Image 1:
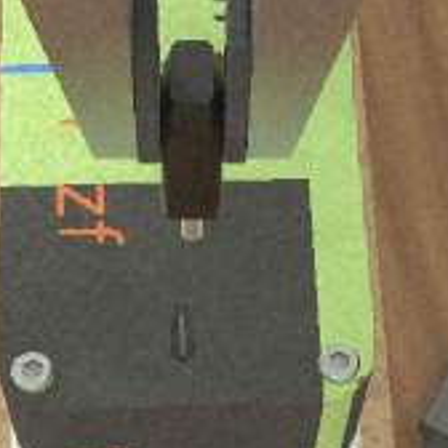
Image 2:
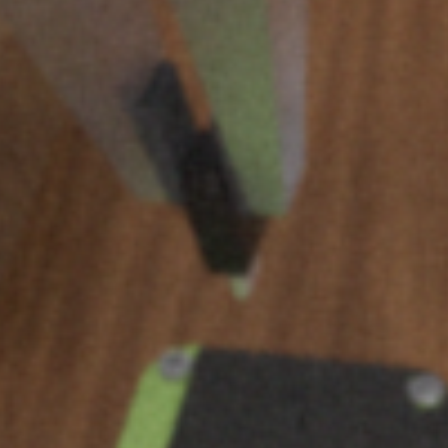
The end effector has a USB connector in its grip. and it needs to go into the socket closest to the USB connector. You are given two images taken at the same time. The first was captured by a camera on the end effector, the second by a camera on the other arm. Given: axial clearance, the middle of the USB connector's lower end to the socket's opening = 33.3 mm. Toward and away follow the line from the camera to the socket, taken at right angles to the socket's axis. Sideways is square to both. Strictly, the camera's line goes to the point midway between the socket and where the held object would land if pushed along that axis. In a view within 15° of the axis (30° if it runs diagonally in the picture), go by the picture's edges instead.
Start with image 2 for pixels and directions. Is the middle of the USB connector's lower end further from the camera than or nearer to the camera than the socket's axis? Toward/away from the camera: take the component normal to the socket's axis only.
Further

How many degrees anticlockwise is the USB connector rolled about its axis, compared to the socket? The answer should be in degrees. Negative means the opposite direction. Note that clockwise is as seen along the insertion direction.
-2

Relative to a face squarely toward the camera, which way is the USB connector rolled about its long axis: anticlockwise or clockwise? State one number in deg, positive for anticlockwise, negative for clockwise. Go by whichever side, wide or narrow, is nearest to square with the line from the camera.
-30
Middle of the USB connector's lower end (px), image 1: (191, 212)
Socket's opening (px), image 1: (182, 332)
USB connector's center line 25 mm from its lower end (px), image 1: (191, 79)
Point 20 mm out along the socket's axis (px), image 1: (181, 258)
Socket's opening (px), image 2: (295, 411)
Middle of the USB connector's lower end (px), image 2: (248, 276)
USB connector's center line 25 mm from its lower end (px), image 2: (208, 157)
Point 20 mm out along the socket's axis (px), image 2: (272, 340)
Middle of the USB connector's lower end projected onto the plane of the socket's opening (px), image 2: (289, 403)
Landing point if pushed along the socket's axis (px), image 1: (191, 341)
